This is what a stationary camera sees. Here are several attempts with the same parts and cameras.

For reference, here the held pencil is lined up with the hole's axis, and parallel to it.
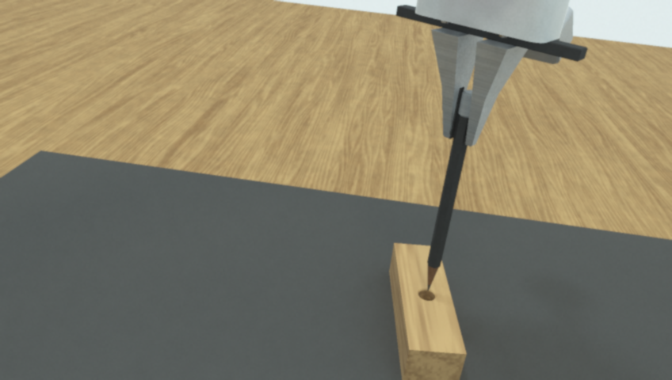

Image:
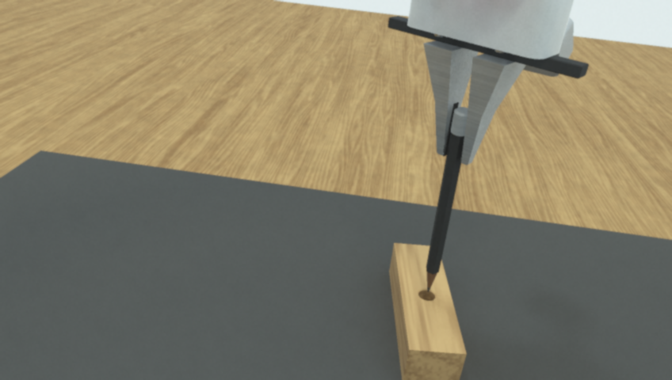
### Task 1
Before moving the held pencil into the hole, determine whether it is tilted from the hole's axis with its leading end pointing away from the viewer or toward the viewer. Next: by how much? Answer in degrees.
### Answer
10 deg away

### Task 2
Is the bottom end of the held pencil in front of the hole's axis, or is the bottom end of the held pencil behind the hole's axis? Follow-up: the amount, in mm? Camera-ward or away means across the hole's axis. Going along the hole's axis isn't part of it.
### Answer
0.1 mm in front
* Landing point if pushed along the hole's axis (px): (427, 294)

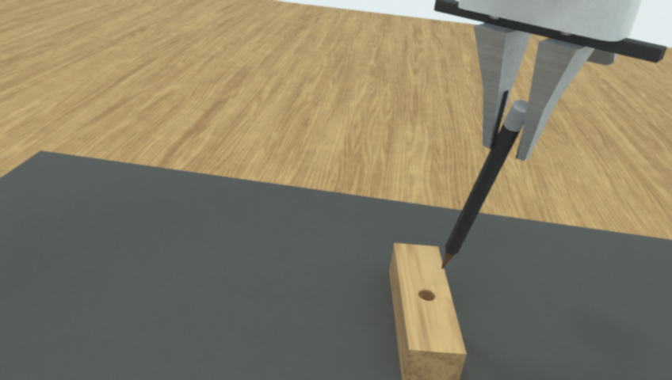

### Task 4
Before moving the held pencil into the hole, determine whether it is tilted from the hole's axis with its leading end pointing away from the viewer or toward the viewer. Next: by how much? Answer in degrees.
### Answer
18 deg away

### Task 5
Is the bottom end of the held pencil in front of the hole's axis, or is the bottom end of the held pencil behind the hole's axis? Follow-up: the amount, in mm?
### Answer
2.8 mm behind
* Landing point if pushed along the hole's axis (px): (436, 294)

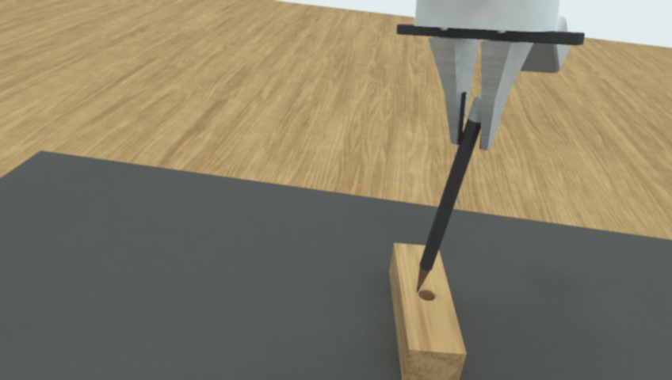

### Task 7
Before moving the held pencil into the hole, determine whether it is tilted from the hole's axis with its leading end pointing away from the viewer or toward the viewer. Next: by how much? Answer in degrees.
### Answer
3 deg toward
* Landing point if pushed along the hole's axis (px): (416, 293)
